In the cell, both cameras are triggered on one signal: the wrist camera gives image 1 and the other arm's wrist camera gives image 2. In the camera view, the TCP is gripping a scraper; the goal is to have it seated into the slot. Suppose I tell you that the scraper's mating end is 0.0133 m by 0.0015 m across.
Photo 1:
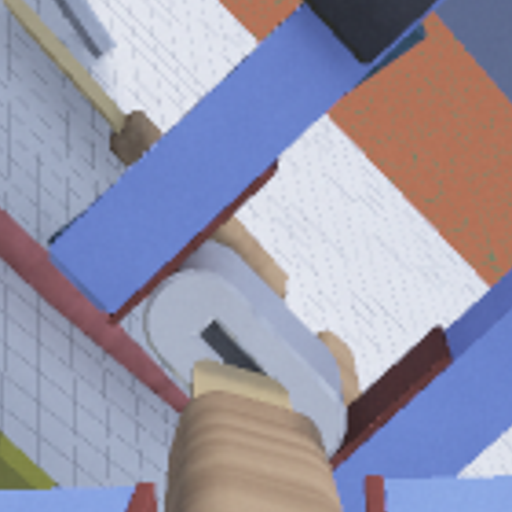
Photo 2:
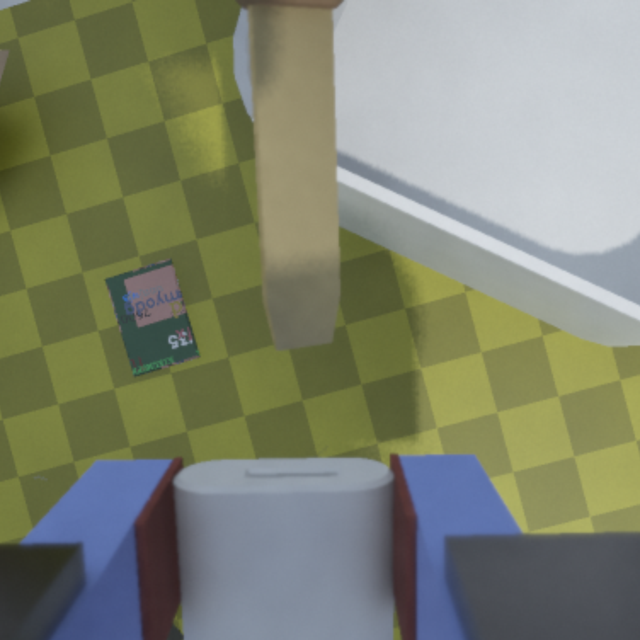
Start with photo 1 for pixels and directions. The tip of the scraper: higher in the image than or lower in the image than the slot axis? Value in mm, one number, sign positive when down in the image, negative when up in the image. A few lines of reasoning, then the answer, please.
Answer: Tip at [238, 370], slot at [240, 364]
Gap along the axis ≈ 22.5 mm
Pushed straight in, it lands at [242, 340]
Its miss has a component of 23.9 px up in the image
Scale that way ≈ 6.41 px/mm
Offset = 23.9 / 6.41 = 3.7 mm
So: -3.7
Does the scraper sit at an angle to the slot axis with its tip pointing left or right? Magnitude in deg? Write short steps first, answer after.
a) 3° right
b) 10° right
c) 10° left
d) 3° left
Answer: Tip at [238, 370]
50 mm back along its center line: [245, 449]
If it were straight, that would be at [227, 458]
The difference has a component of 18.9 px right
At about 8.66 px/mm, that's 18.9 / 8.66 = 2.2 mm
Its back end leans asin(2.2 / 50) = 3° that way, so its tip points left
So: d
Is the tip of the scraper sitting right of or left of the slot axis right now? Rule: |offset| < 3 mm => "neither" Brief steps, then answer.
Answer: Tip at [238, 370], slot at [240, 364]
Gap along the axis ≈ 22.5 mm
Pushed straight in, it lands at [242, 340]
Its miss has a component of 3.0 px right
Scale that way ≈ 6.51 px/mm
Offset = 3.0 / 6.51 = 0.5 mm
So: neither
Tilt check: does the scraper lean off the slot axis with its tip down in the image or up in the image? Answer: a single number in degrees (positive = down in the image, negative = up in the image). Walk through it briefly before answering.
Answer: Tip at [238, 370]
50 mm back along its center line: [245, 449]
If it were straight, that would be at [227, 458]
The difference has a component of 8.9 px up in the image
At about 8.43 px/mm, that's 8.9 / 8.43 = 1.1 mm
Its back end leans asin(1.1 / 50) = 1° that way, so its tip points down in the image
So: 1
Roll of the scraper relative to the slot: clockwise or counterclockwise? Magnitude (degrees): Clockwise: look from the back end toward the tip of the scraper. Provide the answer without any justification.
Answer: Counterclockwise, 30°
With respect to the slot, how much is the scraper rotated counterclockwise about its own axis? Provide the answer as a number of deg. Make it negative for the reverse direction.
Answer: 30
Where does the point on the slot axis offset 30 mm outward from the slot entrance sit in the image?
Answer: [234, 407]
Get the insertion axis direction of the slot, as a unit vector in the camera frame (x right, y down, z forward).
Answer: [-0.06, -0.20, 0.98]
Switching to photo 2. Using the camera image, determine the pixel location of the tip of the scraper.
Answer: [304, 346]
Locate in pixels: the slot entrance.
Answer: [293, 472]
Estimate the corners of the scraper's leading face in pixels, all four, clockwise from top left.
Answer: [275, 350], [329, 341], [332, 342], [277, 351]
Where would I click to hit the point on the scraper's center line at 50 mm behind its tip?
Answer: [291, 12]
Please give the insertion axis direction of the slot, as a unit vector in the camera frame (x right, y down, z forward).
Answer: [0.01, 0.97, 0.25]
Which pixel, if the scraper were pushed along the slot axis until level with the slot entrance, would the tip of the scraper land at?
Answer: [307, 477]
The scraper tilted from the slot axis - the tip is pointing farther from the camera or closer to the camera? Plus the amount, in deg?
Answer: Farther, 3°
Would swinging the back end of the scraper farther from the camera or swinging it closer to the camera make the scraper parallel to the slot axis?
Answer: Farther
